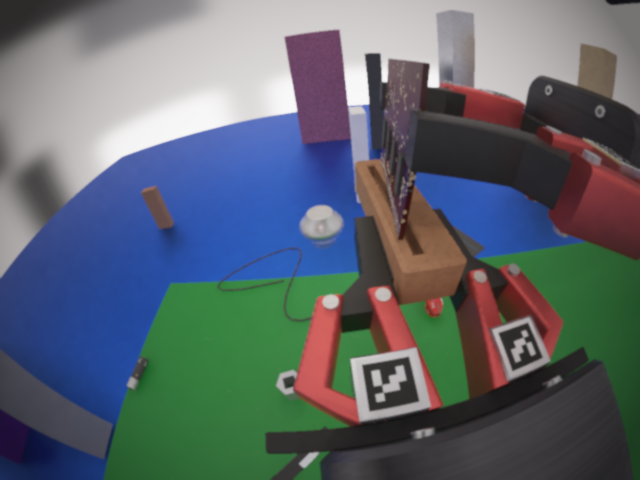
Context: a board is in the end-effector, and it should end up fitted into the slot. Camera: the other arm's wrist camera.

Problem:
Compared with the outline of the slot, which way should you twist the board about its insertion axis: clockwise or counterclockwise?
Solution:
Twist it counterclockwise.
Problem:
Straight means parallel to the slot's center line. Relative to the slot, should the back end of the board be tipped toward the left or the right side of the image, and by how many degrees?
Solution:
Toward the left side, 4 degrees
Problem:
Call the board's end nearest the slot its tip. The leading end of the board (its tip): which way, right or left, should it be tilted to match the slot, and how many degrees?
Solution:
Right, 4°
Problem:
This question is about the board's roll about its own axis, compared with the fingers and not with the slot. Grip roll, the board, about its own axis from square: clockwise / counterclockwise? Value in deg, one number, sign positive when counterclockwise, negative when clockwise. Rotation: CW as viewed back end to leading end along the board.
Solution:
0
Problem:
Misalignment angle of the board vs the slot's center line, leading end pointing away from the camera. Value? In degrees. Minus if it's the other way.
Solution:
-1
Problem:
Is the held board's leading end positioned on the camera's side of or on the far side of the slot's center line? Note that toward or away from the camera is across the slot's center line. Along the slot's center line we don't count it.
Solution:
far side
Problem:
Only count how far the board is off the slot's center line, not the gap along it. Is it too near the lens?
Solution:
No
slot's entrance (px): (390, 197)
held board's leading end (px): (389, 190)
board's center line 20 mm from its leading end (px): (395, 141)
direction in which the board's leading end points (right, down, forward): [0.02, 0.78, 0.63]
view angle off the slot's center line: 59°
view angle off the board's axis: 62°
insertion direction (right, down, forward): [0.09, 0.77, 0.63]
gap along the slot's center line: 1.3 mm
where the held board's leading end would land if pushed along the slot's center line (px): (389, 193)
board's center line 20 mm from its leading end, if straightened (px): (391, 141)
